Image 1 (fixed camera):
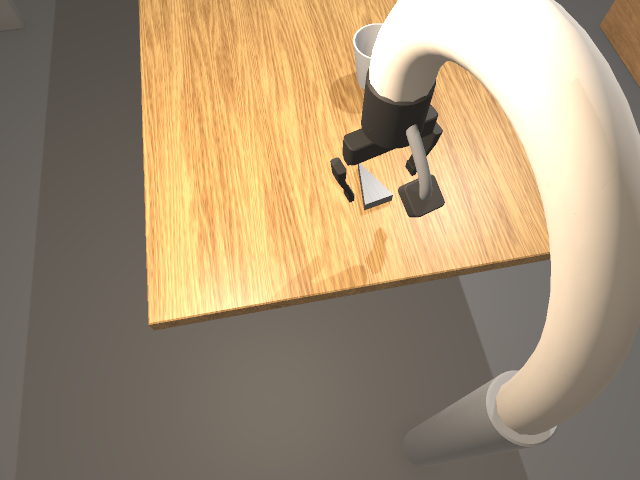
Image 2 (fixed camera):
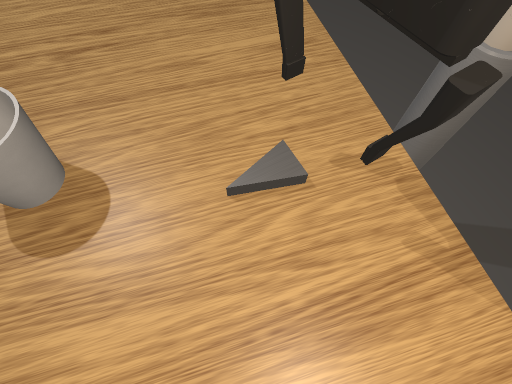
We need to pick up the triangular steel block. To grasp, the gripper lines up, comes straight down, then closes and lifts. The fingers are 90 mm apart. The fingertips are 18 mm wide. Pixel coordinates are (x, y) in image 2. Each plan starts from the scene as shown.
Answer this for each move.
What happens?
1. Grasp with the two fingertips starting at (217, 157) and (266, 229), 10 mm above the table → It's held firmly, and lifts cleanly.
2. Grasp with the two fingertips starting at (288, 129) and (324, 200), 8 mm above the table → It slips out as the fingers close.
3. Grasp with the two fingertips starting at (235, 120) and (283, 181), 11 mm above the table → A finger hits the triangular steel block on the way in.
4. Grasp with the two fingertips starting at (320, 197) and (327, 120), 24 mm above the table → The fingers miss it, and close on air.
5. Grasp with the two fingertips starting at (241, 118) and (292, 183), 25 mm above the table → The fingers miss it, and close on air.
